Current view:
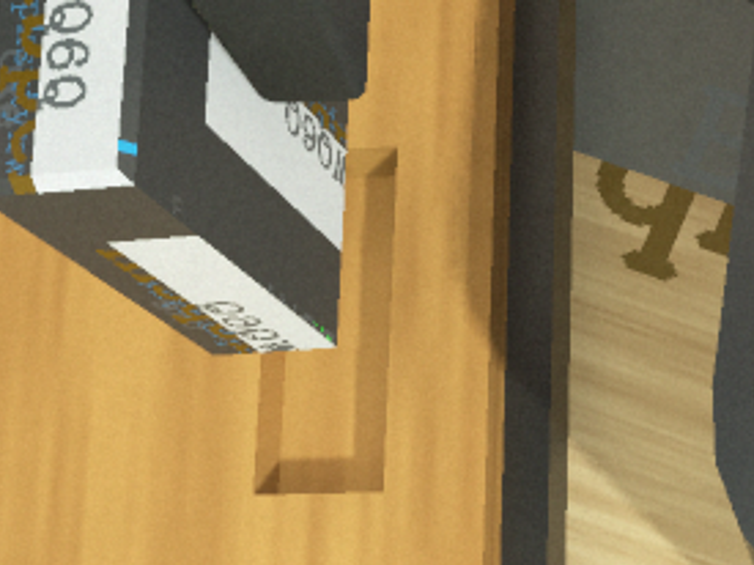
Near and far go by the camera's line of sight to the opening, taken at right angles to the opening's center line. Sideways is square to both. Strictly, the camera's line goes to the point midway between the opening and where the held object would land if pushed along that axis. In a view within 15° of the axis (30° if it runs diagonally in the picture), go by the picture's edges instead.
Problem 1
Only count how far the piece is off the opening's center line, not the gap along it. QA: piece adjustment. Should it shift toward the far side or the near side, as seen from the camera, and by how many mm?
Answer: Near side, 5.6 mm
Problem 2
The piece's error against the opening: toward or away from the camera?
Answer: Away
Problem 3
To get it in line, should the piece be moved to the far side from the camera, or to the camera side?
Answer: To the camera side, 5.6 mm.
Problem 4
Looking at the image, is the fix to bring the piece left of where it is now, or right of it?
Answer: The fix is to bring it left.
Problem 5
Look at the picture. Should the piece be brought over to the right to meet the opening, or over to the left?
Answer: left
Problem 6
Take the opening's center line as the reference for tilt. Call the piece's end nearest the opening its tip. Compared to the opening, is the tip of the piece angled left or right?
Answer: Right.
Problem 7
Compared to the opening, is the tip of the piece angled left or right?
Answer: Right.
